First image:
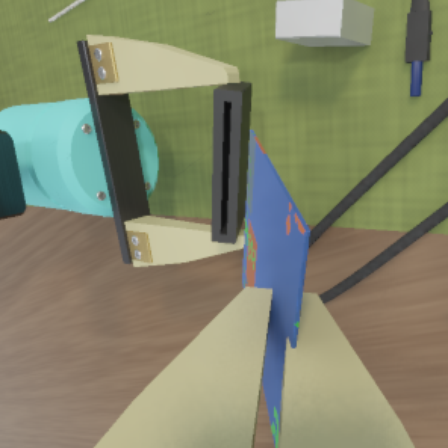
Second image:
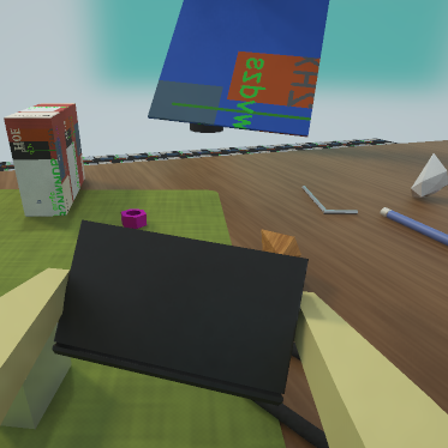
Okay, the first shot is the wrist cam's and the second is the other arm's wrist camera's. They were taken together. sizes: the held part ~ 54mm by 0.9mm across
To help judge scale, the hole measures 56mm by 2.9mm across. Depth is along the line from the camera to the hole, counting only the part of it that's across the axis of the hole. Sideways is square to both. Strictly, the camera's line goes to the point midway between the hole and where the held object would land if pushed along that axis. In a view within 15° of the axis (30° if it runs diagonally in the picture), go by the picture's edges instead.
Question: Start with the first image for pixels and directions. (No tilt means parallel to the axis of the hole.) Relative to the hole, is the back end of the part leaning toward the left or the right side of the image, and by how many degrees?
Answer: Toward the right side, 11 degrees
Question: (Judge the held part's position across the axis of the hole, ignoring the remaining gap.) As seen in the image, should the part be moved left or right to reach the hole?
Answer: Left
